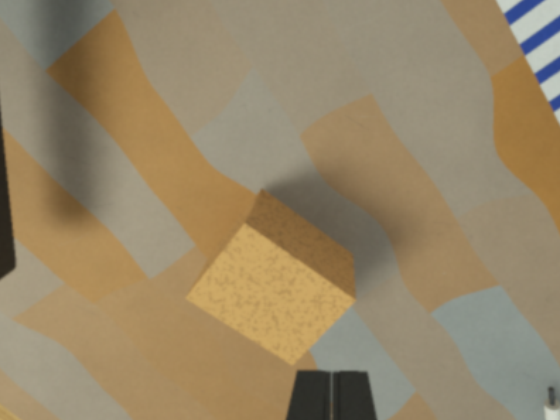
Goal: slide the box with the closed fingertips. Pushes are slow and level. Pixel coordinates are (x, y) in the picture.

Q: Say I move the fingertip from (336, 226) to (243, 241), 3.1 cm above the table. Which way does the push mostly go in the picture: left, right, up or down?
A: left

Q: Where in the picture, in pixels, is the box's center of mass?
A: (276, 274)

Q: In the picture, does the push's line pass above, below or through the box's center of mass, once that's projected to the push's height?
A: Above it

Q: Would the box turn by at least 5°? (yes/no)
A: yes
